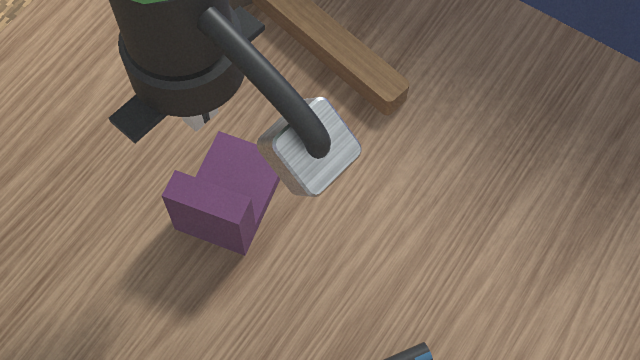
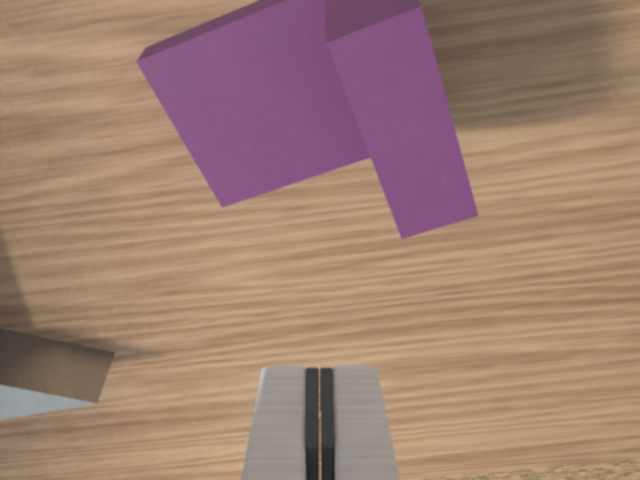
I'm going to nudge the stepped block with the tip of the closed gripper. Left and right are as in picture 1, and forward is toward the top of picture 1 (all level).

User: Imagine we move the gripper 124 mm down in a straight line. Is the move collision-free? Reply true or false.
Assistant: false
